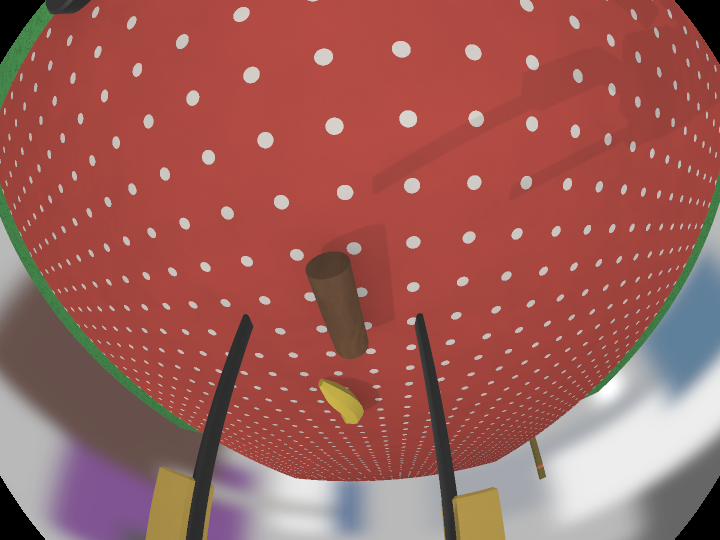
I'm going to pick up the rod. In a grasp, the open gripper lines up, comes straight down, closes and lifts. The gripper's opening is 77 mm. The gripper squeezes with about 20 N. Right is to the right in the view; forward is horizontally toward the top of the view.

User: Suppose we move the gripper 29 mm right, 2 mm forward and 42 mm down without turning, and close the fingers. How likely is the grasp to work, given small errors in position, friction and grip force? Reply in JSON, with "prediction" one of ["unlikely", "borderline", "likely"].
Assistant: {"prediction": "unlikely"}

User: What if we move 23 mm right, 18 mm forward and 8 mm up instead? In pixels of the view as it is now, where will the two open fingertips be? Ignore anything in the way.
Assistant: [284, 307] and [477, 302]

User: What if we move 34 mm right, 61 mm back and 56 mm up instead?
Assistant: [327, 469] and [467, 458]

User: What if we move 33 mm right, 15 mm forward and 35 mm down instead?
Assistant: [323, 252] and [465, 250]

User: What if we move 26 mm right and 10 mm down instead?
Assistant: [306, 306] and [461, 302]

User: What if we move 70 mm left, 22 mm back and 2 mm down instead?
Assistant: [168, 333] and [275, 342]

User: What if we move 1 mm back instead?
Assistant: [252, 321] and [414, 320]

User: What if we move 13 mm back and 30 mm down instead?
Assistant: [271, 296] and [403, 294]

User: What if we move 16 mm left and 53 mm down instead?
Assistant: [254, 257] and [374, 253]
